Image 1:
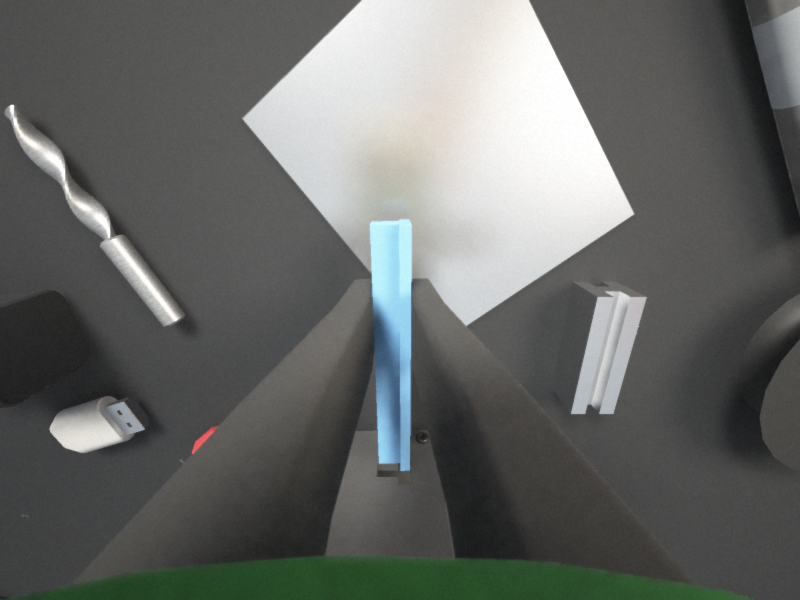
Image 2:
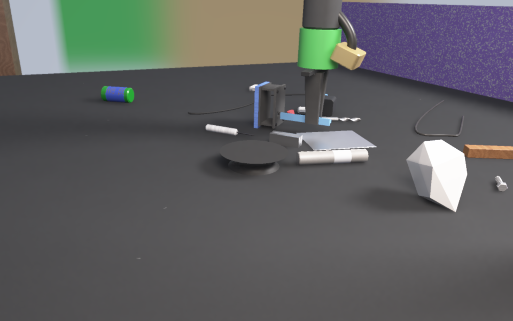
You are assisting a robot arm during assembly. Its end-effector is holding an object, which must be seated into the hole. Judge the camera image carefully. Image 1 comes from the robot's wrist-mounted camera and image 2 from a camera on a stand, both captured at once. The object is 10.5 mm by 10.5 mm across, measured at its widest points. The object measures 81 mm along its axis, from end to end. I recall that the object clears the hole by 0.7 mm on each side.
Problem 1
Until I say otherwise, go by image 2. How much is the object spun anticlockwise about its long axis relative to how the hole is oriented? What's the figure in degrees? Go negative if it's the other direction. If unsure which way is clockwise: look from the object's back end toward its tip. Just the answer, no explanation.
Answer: 0.0
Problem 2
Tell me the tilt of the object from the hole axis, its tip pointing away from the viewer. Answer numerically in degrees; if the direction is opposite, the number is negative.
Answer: 0.2
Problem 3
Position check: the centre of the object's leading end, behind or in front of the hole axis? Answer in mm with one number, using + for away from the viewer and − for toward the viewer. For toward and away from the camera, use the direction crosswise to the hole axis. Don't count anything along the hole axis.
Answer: 0
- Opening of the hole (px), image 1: (393, 469)
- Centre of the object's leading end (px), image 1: (394, 458)
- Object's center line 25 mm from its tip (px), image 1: (393, 399)
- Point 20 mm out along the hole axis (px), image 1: (392, 424)
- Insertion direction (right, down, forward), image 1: [0.01, 0.93, 0.36]
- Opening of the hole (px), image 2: (278, 114)
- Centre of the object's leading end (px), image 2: (281, 115)
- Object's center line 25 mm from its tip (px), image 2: (295, 117)
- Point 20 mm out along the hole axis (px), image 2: (290, 116)
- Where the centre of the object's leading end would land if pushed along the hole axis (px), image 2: (278, 114)
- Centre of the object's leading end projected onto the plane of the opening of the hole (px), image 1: (394, 469)
